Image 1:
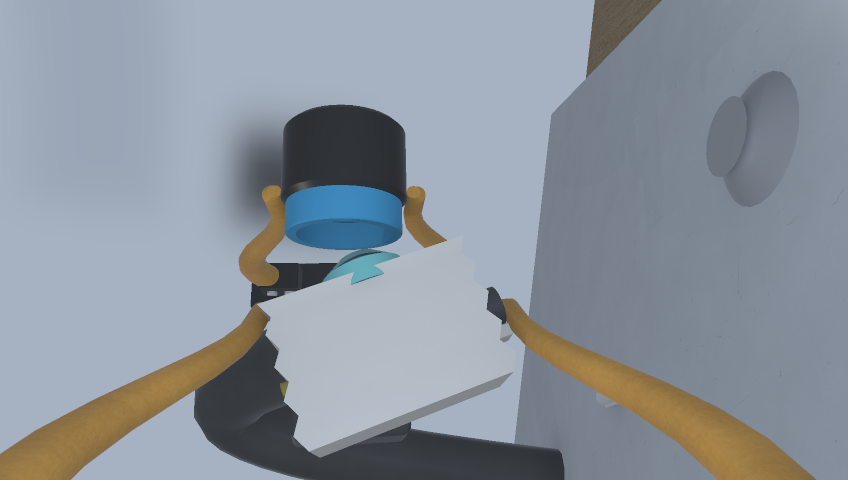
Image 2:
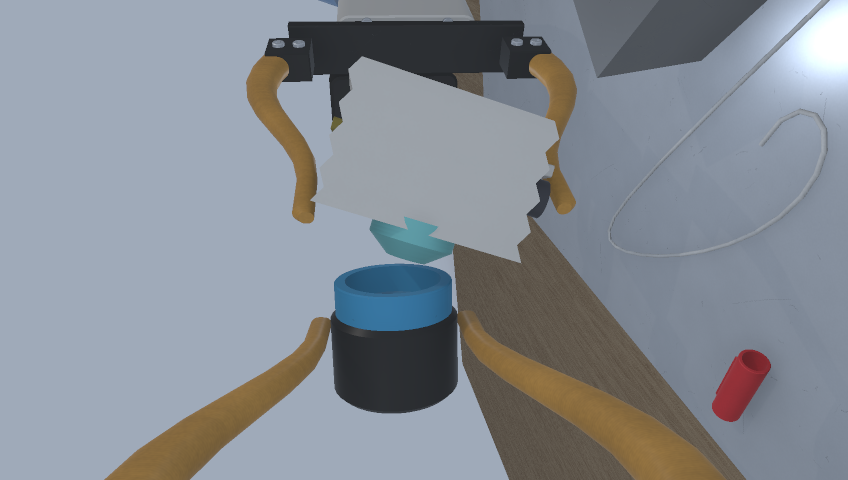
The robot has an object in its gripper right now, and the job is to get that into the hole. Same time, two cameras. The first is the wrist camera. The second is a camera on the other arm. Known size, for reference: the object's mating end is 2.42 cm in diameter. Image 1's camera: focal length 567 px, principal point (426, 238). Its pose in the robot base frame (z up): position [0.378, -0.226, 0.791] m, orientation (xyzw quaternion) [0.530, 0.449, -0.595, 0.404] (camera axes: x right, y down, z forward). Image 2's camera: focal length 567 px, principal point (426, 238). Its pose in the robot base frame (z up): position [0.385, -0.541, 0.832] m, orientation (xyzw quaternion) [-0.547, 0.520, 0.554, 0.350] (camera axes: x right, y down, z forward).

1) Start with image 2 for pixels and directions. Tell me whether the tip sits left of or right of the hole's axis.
right
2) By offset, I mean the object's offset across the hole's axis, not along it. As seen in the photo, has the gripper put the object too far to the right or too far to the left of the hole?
It has put it too far to the right.
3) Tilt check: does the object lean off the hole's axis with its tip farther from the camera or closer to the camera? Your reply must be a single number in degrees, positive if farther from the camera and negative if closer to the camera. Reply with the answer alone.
-10
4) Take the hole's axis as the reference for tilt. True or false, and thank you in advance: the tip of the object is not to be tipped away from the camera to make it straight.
False
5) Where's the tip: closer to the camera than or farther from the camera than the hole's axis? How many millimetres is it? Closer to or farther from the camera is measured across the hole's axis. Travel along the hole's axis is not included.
1.9 mm closer
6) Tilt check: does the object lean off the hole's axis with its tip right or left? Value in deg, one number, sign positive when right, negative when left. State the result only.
-18
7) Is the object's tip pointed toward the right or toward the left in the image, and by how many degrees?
Toward the left, 18°
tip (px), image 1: (357, 258)
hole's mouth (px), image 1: (344, 235)
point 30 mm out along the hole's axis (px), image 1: (343, 339)
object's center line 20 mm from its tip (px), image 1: (379, 321)
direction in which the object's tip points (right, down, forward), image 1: [-0.36, -0.86, 0.37]
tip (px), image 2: (405, 258)
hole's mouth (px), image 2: (393, 278)
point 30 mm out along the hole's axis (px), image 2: (389, 174)
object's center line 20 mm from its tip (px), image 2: (425, 190)
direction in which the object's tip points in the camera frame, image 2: [-0.29, 0.96, 0.03]
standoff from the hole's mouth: 6.4 mm
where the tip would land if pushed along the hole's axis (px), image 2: (406, 280)
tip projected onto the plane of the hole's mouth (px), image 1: (357, 237)
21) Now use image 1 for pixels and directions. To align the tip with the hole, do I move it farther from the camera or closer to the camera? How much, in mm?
1.9 mm closer
